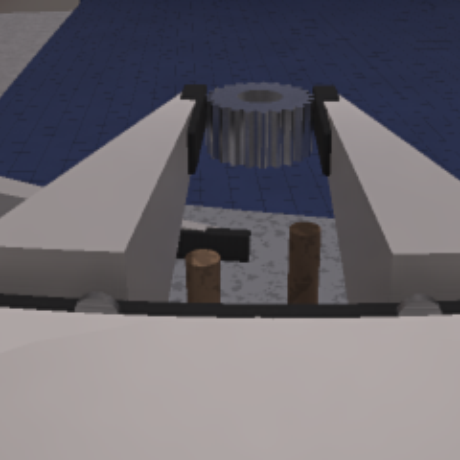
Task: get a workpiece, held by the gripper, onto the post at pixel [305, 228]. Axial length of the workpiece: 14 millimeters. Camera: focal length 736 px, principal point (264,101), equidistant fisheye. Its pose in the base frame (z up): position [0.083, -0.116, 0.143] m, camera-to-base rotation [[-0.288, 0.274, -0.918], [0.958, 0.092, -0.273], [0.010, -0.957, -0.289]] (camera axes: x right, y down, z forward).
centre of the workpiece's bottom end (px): (259,148)
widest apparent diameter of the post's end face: 32 px
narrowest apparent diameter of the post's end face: 14 px
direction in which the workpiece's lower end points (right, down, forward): [-0.01, 0.96, 0.29]
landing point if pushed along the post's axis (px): (258,242)

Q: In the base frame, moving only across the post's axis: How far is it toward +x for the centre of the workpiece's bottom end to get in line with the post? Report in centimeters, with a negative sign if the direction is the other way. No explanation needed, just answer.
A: -1.2

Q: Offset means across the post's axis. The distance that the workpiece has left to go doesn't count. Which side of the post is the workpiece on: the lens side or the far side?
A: the lens side

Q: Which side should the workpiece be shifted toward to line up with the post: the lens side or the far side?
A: the far side

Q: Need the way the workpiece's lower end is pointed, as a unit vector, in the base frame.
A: [0.00, 0.00, -1.00]

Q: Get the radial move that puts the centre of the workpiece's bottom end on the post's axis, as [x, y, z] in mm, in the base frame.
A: [-11.6, 9.6, 0.0]

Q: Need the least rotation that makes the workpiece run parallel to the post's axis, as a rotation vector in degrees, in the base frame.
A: [0, 0, 0]

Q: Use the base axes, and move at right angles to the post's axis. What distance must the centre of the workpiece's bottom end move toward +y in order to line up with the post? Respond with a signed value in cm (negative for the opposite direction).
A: 1.0
